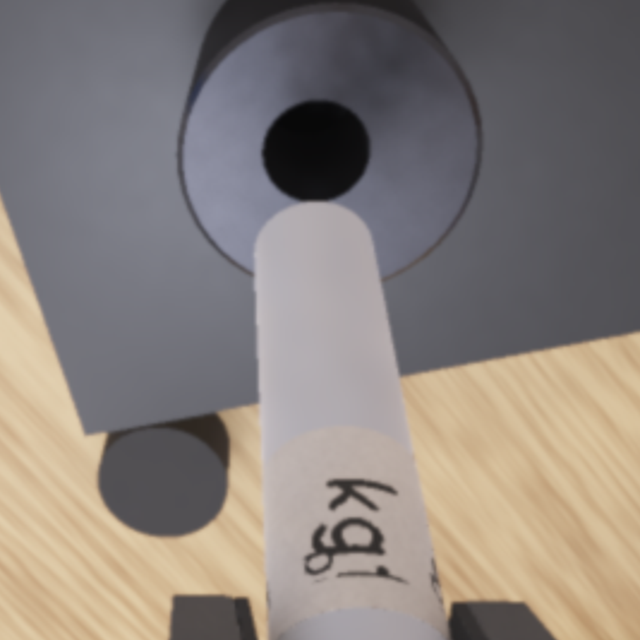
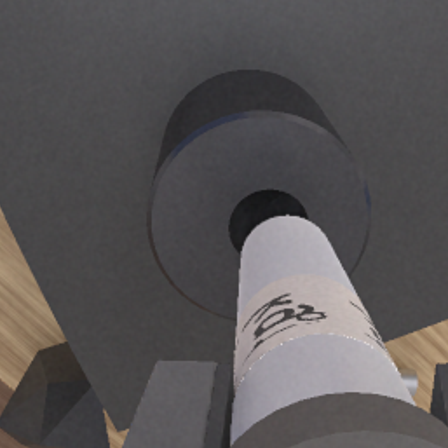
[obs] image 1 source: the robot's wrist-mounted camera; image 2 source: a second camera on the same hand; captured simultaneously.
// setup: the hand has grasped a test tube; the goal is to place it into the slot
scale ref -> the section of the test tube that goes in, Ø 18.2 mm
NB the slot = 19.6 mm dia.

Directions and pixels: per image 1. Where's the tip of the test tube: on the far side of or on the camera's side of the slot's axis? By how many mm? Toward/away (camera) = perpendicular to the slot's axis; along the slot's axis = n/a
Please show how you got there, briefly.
Image 1: tip at (312, 248), slot at (315, 152)
Image 2: tip at (286, 260), slot at (269, 227)
Let g be the gap along the axis, d the offset away from image 1's camera, and s the offset to the right in image 1
s ≈ -2.3 mm
In image 1 it looks 14.7 mm out along the axis: 0.3 g + 0.95 d + 0.02 s = 14.7
In image 2 it looks 7.0 mm out along the axis: 0.37 g - 0.93 d + 0.04 s = 7.0
Solving: g = 32.4 mm, d = 5.3 mm
So: far side, 5.3 mm
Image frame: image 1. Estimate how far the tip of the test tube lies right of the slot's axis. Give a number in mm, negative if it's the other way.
-2.3
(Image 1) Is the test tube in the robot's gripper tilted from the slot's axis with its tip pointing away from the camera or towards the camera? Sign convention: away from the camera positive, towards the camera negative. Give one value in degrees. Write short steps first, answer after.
Tip at (312, 248)
50 mm back along its center line: (339, 479)
If it were straight, that would be at (328, 413)
The difference has a component of 72.3 px away from the camera
At about 7.25 px/mm, that's 72.3 / 7.25 = 10.0 mm
Its back end leans asin(10.0 / 50) = 12° that way, so its tip points towards the camera
So: -12
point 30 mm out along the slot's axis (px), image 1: (323, 209)
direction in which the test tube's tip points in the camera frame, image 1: [0.10, -0.60, 0.80]
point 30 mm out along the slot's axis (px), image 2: (280, 280)
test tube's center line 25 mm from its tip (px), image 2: (293, 292)
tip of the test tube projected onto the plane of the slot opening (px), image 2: (273, 205)
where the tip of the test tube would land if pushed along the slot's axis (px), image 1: (306, 181)
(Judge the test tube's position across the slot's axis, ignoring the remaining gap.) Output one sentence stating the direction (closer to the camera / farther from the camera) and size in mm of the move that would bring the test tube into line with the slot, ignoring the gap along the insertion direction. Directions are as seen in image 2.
Move it 5.3 mm farther from the camera.
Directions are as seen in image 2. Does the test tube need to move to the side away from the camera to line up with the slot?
Yes
